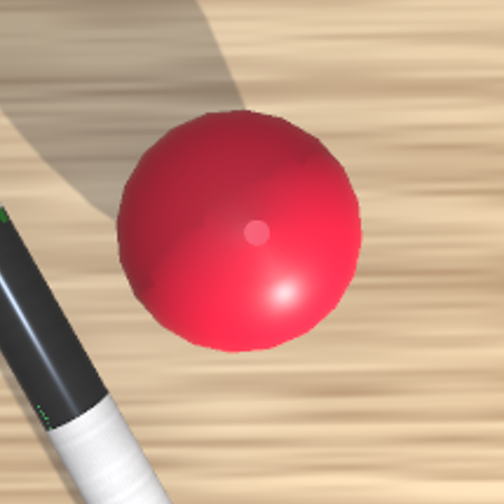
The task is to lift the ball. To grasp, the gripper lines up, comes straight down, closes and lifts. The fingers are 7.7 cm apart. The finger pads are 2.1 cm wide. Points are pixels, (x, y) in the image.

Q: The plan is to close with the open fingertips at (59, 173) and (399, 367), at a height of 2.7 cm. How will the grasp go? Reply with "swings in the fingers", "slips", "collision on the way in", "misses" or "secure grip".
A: secure grip
